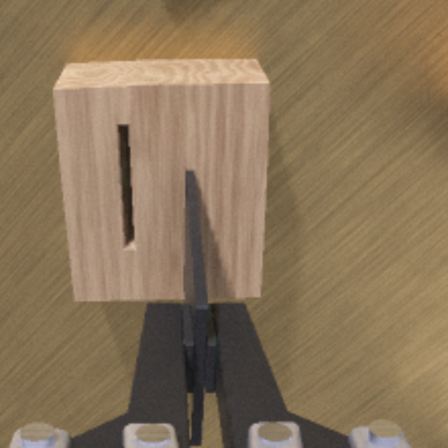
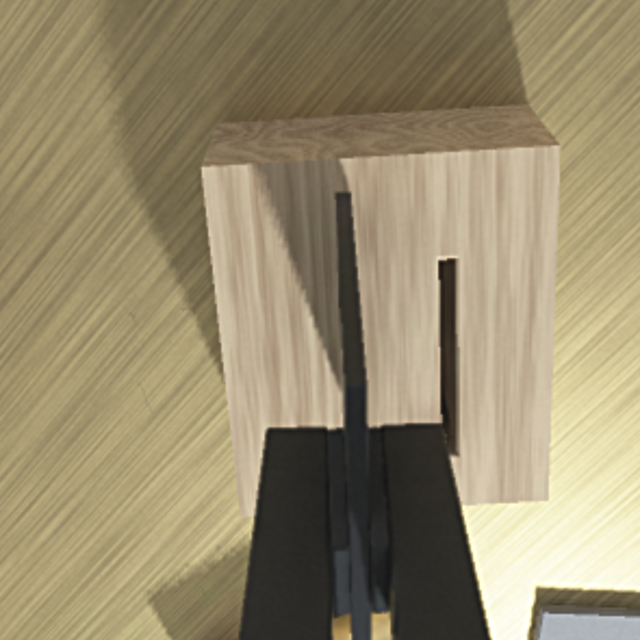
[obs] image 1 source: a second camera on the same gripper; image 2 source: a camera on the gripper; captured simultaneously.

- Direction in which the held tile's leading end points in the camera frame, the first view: [0.00, -0.55, 0.83]
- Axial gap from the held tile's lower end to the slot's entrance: 0.1 mm
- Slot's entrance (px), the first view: (126, 189)
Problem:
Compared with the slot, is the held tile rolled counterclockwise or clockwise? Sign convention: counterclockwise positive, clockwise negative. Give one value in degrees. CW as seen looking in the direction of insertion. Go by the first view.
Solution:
-2
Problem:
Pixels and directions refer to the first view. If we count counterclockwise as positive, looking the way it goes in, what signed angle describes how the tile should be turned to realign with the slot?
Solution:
2°
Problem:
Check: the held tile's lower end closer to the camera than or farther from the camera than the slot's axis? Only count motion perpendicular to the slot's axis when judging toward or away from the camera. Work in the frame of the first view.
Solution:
Farther
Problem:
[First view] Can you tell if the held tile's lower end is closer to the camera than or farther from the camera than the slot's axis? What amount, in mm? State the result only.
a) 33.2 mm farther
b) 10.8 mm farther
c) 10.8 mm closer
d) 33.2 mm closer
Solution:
b
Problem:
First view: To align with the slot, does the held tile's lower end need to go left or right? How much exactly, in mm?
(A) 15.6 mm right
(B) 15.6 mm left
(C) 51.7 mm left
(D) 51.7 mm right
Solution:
B
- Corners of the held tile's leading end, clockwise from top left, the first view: (185, 169), (194, 169), (191, 284), (183, 284)
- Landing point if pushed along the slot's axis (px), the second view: (345, 297)
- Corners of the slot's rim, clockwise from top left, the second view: (438, 260), (455, 259), (457, 454), (441, 454)
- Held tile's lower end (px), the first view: (188, 229)
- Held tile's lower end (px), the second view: (346, 298)
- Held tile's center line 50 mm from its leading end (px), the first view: (196, 349)
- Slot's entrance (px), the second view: (448, 361)
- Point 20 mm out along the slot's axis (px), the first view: (122, 226)
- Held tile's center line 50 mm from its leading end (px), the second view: (356, 478)
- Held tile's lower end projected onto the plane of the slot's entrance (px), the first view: (188, 229)
